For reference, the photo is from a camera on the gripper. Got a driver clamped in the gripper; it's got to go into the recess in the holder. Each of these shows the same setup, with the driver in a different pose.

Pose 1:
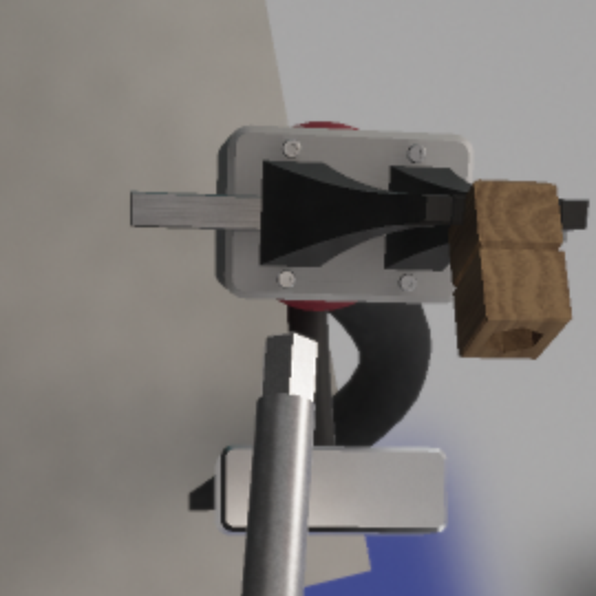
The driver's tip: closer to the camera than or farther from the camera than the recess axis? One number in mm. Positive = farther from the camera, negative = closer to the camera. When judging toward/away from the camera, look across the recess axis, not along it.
-7.2

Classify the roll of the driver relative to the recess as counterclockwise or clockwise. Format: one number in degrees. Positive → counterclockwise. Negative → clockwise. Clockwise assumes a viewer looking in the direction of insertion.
0

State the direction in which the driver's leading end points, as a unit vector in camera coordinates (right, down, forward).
[0.08, -0.95, 0.30]

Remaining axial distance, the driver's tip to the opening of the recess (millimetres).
0.5 mm

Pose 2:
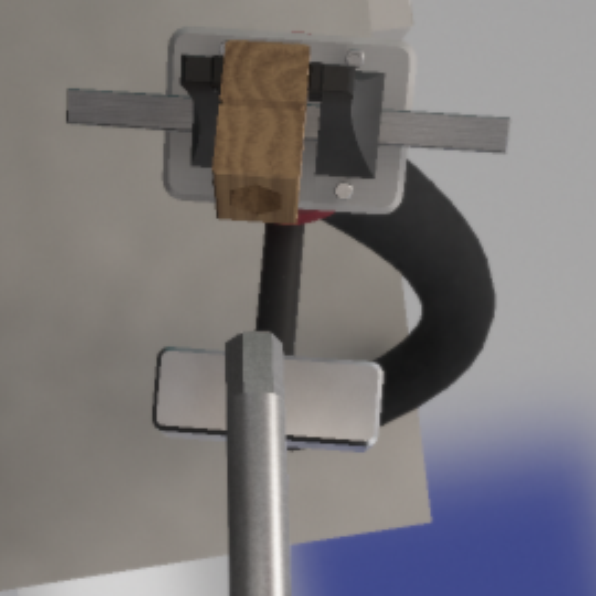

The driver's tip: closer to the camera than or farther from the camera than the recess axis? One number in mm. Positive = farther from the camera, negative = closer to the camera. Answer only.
0.5

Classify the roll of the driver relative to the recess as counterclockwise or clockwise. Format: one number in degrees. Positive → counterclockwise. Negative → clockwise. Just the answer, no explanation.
23

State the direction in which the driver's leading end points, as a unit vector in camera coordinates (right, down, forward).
[-0.02, -0.96, 0.29]

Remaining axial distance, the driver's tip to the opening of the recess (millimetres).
22.9 mm

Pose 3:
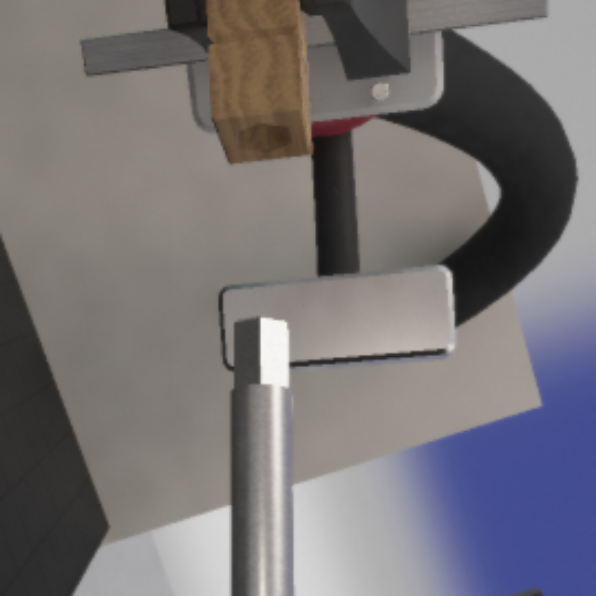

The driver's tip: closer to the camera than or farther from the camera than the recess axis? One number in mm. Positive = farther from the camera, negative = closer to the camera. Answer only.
0.7

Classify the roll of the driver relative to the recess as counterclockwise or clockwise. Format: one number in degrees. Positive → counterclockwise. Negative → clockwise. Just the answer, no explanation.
-8

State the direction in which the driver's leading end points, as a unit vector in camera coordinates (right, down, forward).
[-0.01, -0.99, 0.16]

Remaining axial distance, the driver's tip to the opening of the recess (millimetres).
28.0 mm

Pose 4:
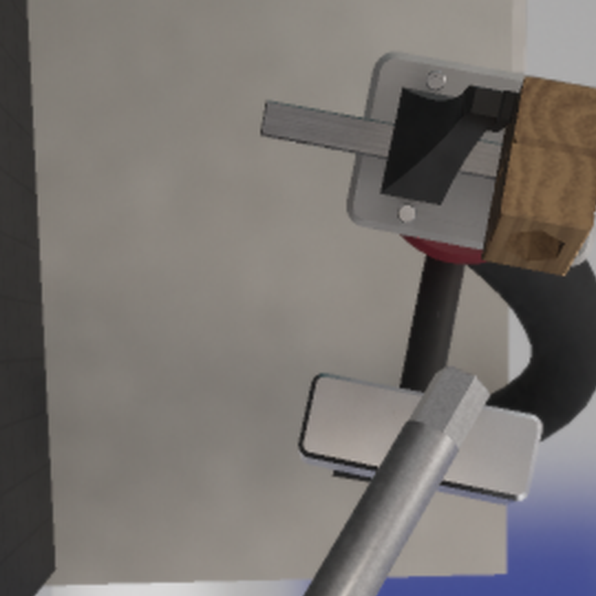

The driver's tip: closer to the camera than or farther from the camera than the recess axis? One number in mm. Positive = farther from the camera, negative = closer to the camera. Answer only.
3.4

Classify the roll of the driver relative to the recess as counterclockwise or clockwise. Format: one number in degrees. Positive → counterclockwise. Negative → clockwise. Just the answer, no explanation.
-15

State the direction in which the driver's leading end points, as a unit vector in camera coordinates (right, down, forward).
[0.51, -0.83, 0.20]

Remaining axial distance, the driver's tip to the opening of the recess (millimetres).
21.1 mm

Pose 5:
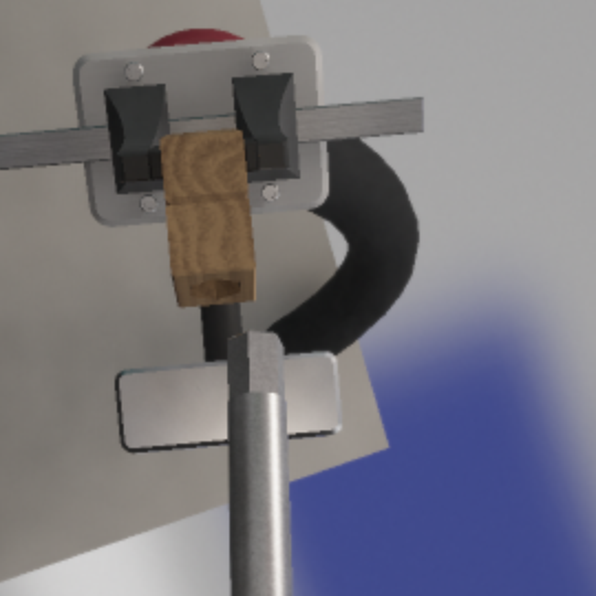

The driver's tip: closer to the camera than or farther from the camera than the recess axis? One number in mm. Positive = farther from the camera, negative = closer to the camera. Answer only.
-7.9

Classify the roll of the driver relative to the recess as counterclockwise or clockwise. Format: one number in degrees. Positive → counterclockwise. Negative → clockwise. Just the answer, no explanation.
13

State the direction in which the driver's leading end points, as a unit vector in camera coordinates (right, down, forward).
[-0.02, -0.96, 0.29]

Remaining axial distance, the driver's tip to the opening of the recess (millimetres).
11.6 mm

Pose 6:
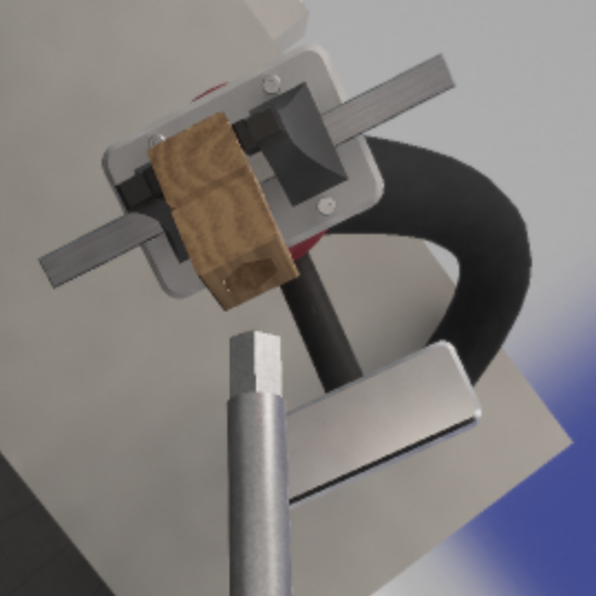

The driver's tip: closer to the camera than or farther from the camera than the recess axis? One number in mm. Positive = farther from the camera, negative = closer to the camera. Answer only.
2.7

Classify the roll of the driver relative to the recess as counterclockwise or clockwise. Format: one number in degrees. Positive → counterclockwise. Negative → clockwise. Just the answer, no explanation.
-15

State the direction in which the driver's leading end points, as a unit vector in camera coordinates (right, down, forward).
[-0.02, -0.96, 0.29]

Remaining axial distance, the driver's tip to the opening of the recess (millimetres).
8.6 mm
